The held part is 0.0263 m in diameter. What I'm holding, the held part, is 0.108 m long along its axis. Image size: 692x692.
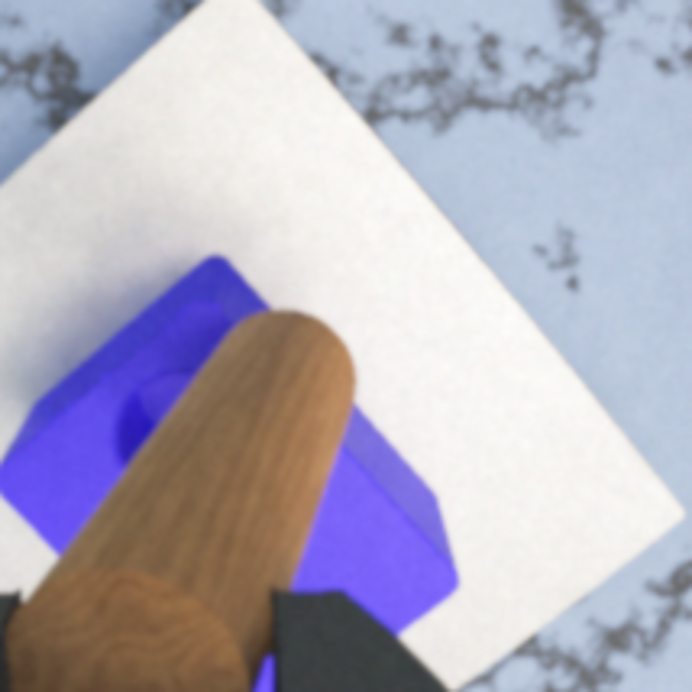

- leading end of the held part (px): [285, 379]
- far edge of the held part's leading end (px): [275, 446]
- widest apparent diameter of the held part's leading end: 146 px
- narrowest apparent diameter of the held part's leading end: 137 px
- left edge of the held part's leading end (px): [214, 366]
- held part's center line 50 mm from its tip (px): [231, 480]
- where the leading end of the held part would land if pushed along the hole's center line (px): [285, 369]
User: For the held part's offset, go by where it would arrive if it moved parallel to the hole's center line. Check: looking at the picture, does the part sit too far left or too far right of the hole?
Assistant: Too far right
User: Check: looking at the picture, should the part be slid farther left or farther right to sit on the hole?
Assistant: Farther left
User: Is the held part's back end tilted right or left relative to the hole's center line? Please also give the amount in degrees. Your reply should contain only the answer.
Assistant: left, 8°
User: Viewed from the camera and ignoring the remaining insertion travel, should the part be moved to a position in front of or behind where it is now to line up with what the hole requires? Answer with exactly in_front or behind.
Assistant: behind
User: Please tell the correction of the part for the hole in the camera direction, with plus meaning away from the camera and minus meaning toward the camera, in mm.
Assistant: +16.7 mm
